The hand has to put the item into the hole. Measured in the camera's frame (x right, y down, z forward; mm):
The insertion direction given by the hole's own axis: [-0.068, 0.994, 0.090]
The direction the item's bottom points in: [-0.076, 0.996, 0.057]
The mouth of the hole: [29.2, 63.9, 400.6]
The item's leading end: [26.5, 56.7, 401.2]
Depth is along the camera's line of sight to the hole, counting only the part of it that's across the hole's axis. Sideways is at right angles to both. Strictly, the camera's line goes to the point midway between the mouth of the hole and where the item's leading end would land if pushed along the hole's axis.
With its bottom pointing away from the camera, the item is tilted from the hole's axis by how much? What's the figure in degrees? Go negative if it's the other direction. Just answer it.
-2
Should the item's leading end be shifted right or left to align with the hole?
Right
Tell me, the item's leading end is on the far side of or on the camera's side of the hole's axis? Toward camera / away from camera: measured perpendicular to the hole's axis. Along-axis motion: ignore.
Far side
